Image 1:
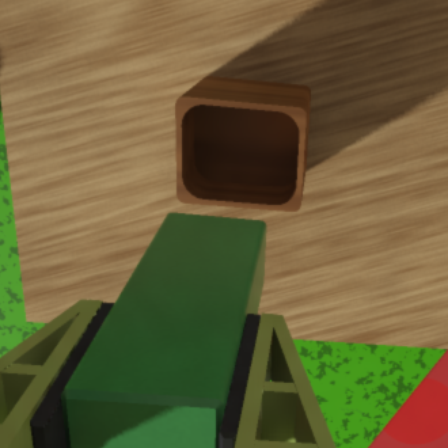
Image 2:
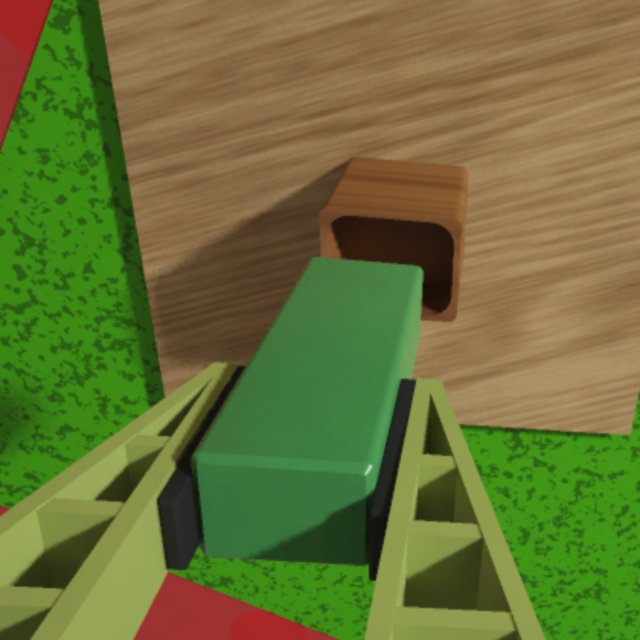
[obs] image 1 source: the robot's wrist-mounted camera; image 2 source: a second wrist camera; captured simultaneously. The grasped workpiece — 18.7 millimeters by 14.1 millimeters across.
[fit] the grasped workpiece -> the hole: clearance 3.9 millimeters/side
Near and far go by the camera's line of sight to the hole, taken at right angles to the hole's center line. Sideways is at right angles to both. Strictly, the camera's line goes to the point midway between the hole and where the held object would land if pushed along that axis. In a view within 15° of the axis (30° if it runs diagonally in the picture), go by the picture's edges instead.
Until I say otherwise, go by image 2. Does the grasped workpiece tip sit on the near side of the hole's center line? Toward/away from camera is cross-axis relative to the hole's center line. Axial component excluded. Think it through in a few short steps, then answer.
Image 2: tip at (366, 298), hole at (390, 267)
Image 1: tip at (217, 248), hole at (240, 156)
Let g be the gap along the axis, d the offset away from image 2's camera, and s the offset to the right in image 2
s ≈ -2.5 mm
In image 2 it looks 6.2 mm out along the axis: 0.43 g + 0.9 d + 0.01 s = 6.2
In image 1 it looks 17.7 mm out along the axis: 0.26 g - 0.95 d + 0.16 s = 17.7
Solving: g = 34.6 mm, d = -9.6 mm
Answer: yes
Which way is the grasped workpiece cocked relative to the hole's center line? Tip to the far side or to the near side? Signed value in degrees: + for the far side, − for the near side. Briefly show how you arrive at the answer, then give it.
If it were straight, the grasped workpiece would be seen about 28° from end-on
It's seen about 25° from end-on
Its tail end leans 28 - 25 = 3° to the near side, so its tip points to the far side
Answer: 3
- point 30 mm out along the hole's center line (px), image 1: (221, 192)
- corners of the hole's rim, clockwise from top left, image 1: (181, 102), (300, 113), (295, 206), (182, 197)
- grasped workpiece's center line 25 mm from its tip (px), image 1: (193, 311)
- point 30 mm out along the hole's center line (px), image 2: (370, 335)
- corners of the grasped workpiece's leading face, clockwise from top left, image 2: (315, 259), (418, 268), (415, 334), (316, 326)
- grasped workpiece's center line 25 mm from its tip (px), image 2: (340, 367)
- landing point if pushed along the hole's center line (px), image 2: (391, 224)
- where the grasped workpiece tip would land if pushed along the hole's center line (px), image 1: (238, 197)
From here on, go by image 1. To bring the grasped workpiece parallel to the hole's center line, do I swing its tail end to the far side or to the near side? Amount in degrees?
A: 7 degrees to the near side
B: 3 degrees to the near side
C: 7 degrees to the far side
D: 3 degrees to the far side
B
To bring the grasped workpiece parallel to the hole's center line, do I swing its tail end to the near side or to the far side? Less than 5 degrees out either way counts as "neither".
neither
